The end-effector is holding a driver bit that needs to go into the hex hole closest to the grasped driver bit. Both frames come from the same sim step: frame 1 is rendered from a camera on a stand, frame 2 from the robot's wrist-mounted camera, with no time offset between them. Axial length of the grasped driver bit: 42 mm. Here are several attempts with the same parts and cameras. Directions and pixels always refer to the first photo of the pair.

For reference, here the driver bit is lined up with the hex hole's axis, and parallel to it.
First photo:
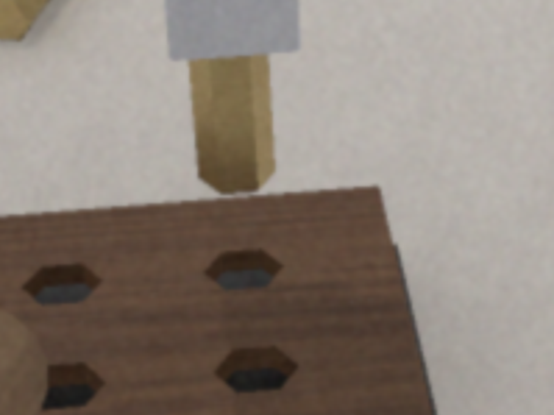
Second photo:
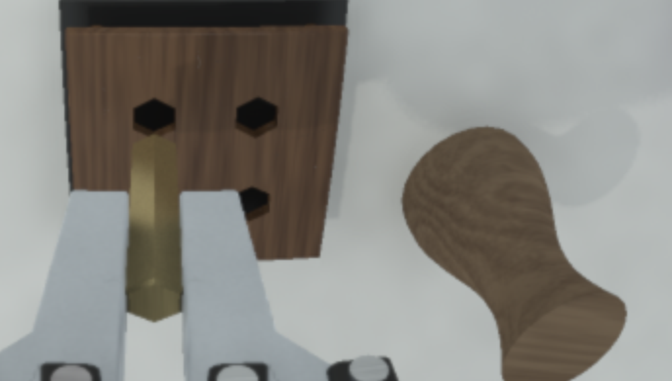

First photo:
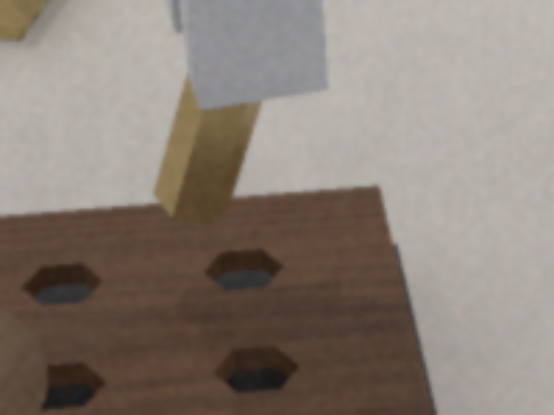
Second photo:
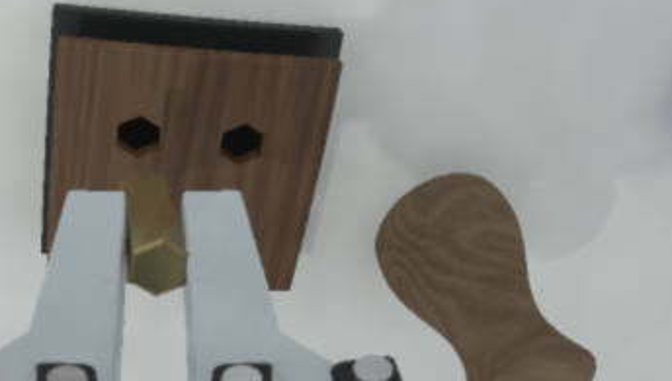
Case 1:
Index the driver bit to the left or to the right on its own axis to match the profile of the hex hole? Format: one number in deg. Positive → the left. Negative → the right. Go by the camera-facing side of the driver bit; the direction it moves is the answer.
-2

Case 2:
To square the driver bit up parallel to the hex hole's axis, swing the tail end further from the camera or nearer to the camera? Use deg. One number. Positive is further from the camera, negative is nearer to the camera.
2

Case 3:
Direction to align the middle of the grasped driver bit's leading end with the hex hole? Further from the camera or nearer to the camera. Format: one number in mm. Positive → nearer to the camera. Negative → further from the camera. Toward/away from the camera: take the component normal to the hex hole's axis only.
-1.5

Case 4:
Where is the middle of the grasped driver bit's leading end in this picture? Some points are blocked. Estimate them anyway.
x=189, y=206

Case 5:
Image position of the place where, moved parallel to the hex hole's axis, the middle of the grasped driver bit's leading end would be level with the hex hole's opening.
x=196, y=279

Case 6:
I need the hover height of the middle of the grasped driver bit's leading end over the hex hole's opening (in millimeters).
10.8 mm
